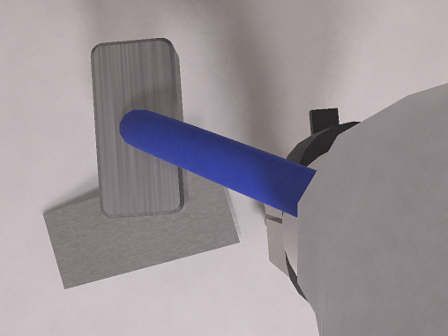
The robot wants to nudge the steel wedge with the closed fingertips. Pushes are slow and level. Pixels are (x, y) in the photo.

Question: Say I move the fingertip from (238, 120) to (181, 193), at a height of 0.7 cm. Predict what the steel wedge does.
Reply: It slides, and turns clockwise by about 15° (seen from above).
